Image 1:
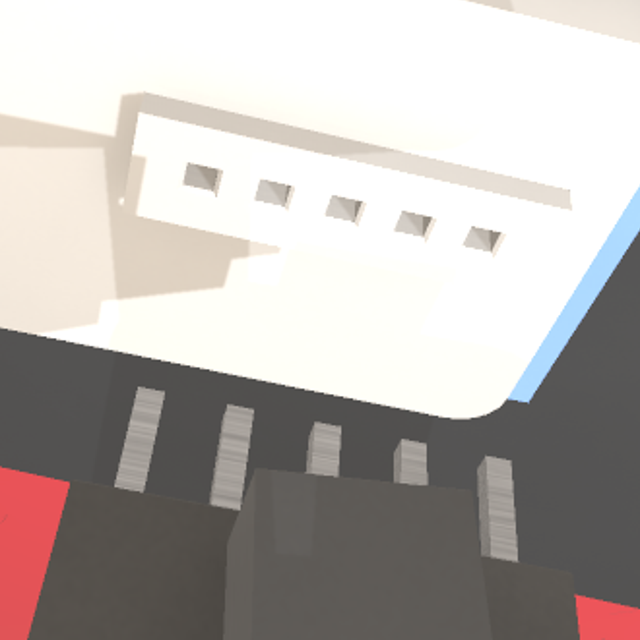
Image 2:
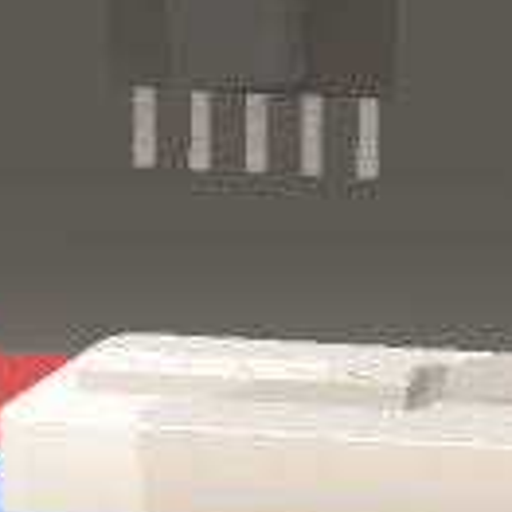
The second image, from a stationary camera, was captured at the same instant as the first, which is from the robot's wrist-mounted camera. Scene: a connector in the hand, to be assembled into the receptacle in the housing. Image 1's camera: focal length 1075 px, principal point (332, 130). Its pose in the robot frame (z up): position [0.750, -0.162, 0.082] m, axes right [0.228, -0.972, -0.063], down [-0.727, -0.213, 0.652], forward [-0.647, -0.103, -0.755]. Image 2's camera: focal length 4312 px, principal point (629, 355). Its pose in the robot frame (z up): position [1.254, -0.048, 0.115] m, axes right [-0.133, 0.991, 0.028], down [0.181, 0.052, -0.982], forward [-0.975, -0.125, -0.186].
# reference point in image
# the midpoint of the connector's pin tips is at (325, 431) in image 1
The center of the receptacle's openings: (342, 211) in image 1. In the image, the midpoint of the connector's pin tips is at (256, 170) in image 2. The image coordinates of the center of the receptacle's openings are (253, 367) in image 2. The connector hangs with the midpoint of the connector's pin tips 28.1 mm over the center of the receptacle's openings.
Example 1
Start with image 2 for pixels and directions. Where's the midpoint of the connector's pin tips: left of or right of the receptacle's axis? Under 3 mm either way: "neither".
neither
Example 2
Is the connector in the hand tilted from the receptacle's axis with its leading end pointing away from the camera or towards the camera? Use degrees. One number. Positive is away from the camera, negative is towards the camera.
0
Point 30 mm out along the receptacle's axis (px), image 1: (324, 450)
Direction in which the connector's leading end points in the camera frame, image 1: [0.06, -0.65, 0.75]
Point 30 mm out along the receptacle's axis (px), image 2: (256, 157)
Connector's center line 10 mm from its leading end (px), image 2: (257, 99)
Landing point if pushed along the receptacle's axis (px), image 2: (254, 367)
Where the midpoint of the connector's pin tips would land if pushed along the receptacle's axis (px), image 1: (342, 211)
